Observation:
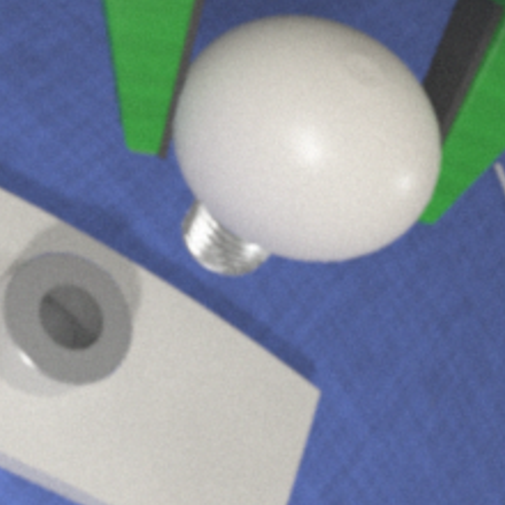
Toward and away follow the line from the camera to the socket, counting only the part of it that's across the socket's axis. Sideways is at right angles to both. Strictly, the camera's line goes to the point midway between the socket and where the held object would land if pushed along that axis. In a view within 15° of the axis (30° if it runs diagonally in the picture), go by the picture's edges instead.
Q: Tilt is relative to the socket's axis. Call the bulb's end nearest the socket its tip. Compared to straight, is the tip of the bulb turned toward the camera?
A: No
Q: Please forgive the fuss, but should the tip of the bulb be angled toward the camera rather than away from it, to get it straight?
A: Yes
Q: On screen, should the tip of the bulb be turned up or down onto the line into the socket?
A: up
